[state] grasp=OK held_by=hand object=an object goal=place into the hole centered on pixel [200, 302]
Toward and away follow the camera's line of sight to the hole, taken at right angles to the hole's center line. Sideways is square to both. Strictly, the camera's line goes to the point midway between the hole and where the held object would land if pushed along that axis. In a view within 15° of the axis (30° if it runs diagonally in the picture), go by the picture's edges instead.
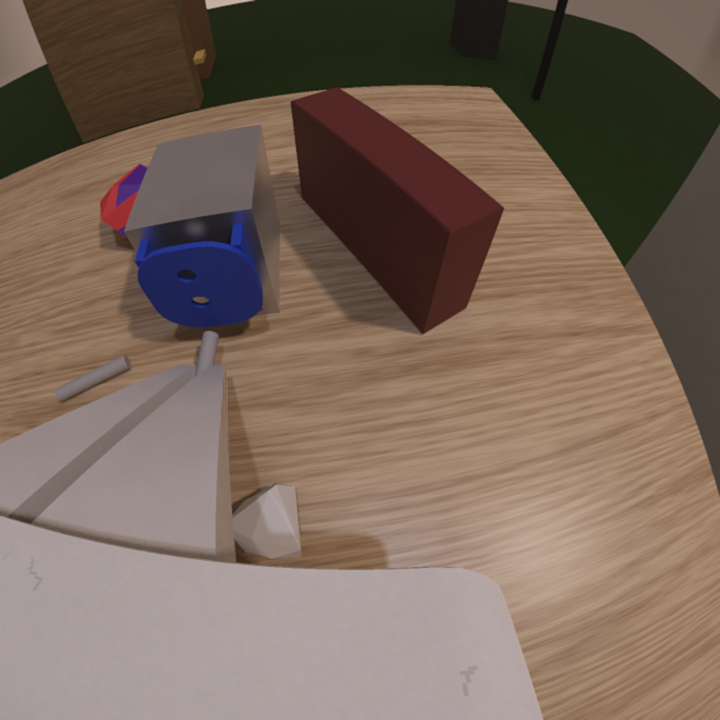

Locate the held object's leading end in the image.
(211, 335)
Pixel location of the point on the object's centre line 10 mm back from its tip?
(206, 360)
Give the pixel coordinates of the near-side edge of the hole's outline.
(201, 296)
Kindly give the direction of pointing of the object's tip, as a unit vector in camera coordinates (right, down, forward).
[0.00, -0.89, 0.45]
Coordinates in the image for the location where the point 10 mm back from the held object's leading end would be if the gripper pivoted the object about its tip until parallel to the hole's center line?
(209, 360)
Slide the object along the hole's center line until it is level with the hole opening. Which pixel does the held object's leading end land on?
(211, 328)
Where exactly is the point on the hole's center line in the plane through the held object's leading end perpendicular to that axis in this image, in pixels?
(199, 309)
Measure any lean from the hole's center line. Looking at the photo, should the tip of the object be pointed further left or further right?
It should be pointed further left.
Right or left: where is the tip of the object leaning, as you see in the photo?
right
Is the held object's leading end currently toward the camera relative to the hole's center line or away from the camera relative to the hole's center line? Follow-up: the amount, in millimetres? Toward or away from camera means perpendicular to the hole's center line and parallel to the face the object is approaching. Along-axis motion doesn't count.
Away, 16 mm
